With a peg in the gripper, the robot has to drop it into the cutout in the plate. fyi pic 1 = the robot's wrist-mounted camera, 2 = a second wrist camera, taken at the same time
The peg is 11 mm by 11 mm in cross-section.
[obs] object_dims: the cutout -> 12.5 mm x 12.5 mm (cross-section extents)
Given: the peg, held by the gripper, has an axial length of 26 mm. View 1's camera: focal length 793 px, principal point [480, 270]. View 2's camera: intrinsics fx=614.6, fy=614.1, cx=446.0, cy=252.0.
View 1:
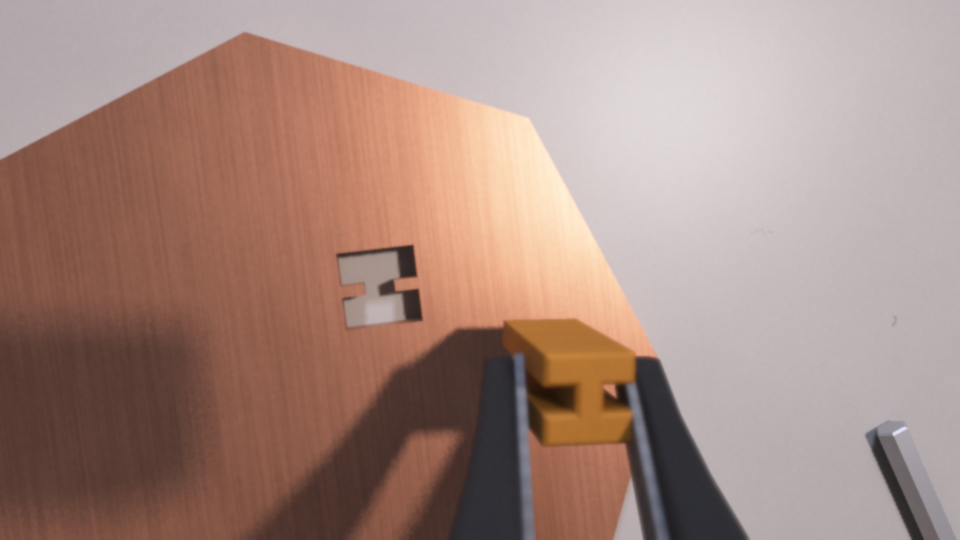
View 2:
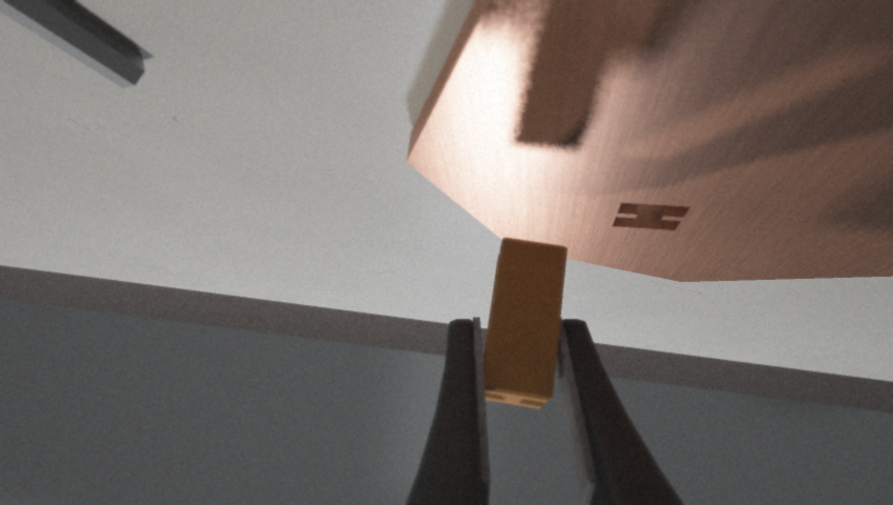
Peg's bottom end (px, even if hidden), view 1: [538, 355]
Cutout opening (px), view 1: [379, 287]
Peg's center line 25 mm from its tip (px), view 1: [588, 398]
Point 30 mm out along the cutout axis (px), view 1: [377, 301]
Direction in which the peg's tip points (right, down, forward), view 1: [-0.16, -0.10, 0.98]
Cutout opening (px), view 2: [649, 217]
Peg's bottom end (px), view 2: [530, 252]
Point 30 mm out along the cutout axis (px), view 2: [646, 370]
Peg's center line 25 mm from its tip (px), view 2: [513, 394]
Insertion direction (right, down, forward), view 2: [0.12, -0.95, 0.30]
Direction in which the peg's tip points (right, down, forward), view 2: [0.16, -0.92, 0.36]
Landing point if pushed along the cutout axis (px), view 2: [536, 184]
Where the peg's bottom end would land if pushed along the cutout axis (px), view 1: [523, 344]

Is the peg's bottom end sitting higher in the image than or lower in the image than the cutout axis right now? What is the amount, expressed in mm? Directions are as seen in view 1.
Lower, 9.5 mm

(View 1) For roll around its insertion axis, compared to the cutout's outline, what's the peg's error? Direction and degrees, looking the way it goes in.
Clockwise 6.7°

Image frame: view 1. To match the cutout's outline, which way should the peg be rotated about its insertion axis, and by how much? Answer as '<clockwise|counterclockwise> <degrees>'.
counterclockwise 6.7

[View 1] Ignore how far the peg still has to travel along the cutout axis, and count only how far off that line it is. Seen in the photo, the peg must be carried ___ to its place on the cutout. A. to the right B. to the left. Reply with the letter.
B

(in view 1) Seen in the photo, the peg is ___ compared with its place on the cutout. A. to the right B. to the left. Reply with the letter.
A

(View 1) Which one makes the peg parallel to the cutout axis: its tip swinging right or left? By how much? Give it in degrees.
Right, 2.7°

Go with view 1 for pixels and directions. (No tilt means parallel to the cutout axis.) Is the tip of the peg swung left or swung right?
It's swung left.

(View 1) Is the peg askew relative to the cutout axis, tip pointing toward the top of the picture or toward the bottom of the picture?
Up

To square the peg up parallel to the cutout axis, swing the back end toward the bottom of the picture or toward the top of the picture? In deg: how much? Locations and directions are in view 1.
Up, 3.7°
